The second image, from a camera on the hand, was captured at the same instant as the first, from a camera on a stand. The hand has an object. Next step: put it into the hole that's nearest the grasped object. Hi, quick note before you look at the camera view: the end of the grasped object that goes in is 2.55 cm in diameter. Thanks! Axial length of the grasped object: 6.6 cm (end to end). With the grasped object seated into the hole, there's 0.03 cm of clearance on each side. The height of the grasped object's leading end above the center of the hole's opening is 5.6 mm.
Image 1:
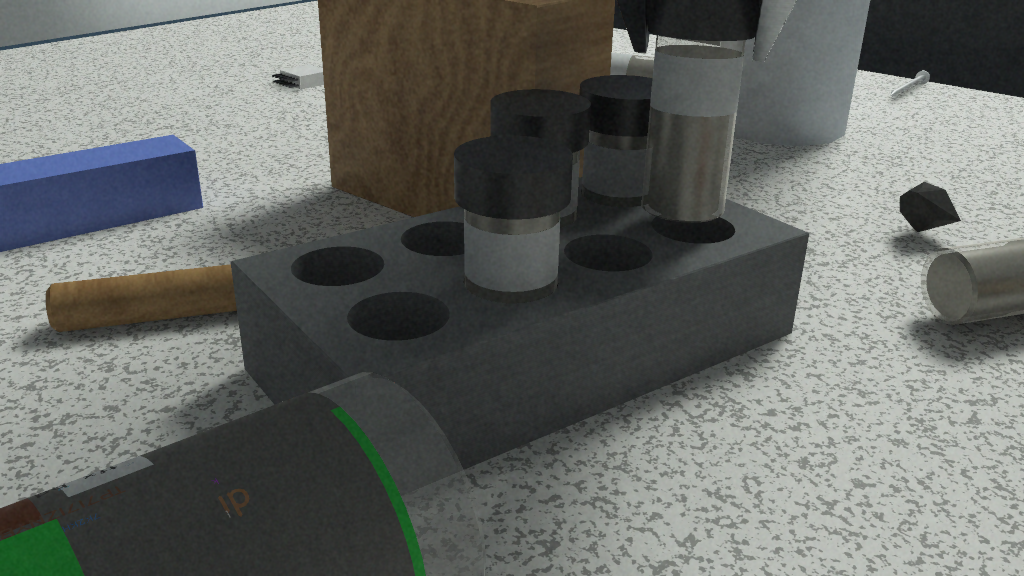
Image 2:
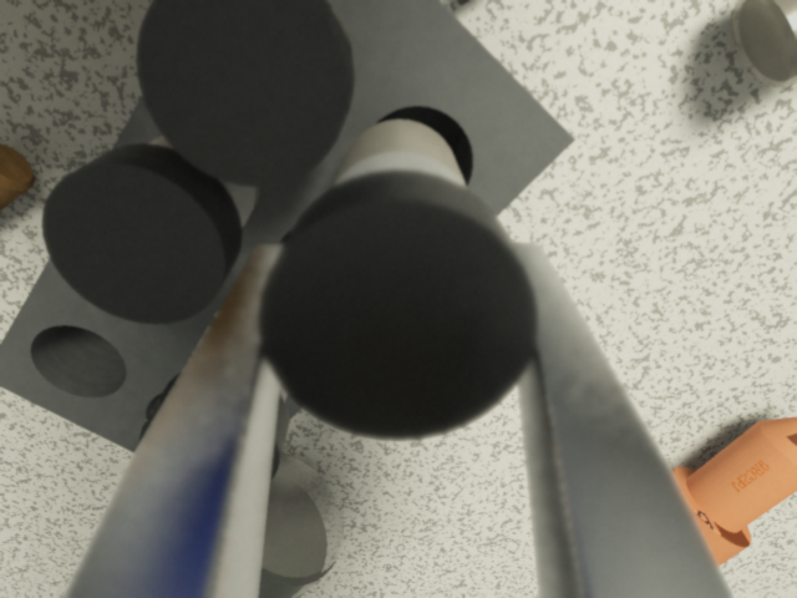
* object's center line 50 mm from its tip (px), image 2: (398, 274)
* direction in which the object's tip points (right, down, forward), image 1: [-0.03, 0.92, 0.39]

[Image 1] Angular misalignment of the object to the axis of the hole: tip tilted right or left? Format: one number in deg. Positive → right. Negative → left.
0

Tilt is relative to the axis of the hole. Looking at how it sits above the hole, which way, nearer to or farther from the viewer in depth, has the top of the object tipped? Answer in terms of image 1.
Away from the viewer

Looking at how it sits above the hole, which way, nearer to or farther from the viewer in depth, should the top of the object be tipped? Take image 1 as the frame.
Toward the viewer
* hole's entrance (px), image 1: (693, 226)
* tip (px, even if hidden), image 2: (399, 179)
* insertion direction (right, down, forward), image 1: [-0.02, 0.89, 0.45]
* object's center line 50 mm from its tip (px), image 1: (699, 46)
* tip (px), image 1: (682, 210)
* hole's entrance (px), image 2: (416, 165)
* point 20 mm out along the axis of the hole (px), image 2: (419, 196)
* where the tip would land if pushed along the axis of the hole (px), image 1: (680, 227)
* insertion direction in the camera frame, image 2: [0.00, -0.52, 0.86]
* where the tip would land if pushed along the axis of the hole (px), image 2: (399, 171)

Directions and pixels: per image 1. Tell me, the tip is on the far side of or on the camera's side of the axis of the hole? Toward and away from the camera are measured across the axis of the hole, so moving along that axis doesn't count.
camera's side

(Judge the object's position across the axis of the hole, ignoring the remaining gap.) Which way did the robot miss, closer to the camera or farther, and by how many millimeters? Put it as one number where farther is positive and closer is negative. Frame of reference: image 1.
-1.3 mm
